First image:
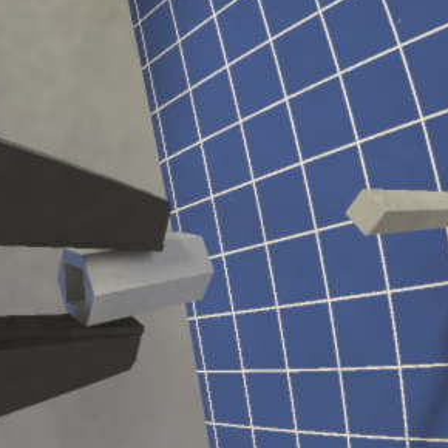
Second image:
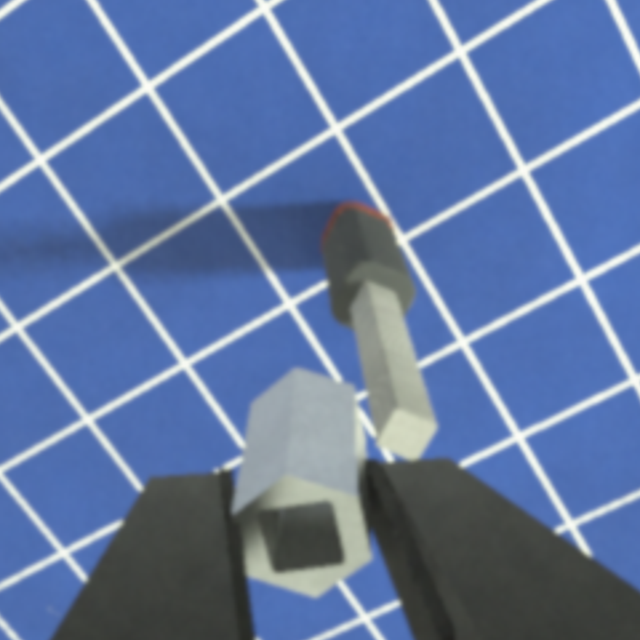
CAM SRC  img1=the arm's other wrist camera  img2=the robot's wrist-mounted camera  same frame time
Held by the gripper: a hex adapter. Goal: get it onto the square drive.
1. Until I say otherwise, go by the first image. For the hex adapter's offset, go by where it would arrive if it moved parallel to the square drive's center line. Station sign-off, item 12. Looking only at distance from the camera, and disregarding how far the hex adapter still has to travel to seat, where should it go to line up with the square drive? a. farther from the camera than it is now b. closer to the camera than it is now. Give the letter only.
b
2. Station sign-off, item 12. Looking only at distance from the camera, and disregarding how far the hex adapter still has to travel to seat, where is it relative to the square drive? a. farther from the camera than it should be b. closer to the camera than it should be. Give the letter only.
a
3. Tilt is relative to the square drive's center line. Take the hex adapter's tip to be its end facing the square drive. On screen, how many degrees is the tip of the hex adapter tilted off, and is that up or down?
3°, up
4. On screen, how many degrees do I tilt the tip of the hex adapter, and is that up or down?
3°, down
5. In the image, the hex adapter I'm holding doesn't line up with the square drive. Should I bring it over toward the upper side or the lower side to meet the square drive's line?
upper
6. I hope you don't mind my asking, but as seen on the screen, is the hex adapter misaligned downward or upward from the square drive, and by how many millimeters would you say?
Downward, 6 mm
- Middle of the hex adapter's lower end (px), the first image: [191, 264]
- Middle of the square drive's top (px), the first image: [364, 212]
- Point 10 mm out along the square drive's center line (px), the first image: [335, 213]
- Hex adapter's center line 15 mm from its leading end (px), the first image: [119, 278]
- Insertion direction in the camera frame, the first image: [0.81, -0.12, 0.57]
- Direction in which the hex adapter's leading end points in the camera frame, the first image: [0.83, -0.17, 0.54]
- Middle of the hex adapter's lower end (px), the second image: [308, 419]
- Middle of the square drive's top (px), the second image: [406, 435]
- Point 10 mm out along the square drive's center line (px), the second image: [415, 472]
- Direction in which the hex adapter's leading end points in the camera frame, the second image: [0.14, -0.41, 0.90]
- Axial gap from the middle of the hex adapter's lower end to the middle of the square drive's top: 26 mm
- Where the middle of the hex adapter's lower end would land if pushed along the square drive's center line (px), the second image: [302, 328]
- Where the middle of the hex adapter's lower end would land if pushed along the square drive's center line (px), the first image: [285, 252]
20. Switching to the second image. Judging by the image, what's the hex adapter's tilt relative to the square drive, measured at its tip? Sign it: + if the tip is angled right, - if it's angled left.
3°
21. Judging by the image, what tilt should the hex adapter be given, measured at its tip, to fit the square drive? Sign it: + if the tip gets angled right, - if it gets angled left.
-3°
